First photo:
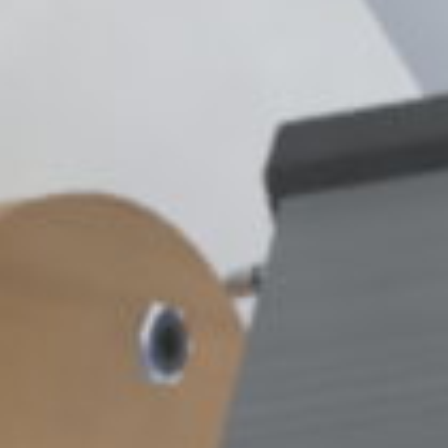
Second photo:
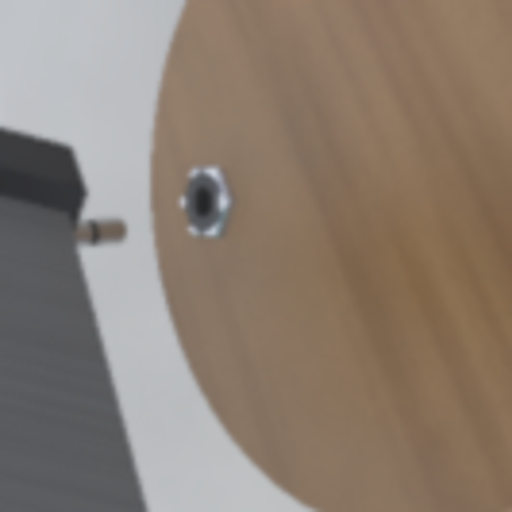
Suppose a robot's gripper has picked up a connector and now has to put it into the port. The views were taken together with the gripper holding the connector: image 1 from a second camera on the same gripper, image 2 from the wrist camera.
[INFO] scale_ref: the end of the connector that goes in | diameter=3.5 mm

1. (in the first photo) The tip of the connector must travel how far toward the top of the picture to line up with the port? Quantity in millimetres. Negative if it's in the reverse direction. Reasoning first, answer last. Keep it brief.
Tip at (230, 285), port at (168, 342)
Gap along the axis ≈ 9.2 mm
Pushed straight in, it lands at (165, 292)
Its miss has a component of 50.9 px toward the top of the picture
Scale that way ≈ 8.59 px/mm
Offset = 50.9 / 8.59 = 5.9 mm
=> -5.9

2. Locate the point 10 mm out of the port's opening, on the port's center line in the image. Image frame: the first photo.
(240, 337)

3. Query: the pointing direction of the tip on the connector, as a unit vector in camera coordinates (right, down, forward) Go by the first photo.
[-0.88, 0.26, 0.41]

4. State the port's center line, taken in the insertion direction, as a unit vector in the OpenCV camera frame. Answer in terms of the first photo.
[-0.91, 0.16, 0.39]

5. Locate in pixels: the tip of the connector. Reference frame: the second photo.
(122, 230)

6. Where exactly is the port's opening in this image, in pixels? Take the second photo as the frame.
(203, 201)

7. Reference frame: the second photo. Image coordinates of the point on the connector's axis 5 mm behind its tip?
(87, 232)

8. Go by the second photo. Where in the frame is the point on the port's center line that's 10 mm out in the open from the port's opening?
(135, 199)

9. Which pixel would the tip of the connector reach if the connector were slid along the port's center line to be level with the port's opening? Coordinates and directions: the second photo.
(183, 231)
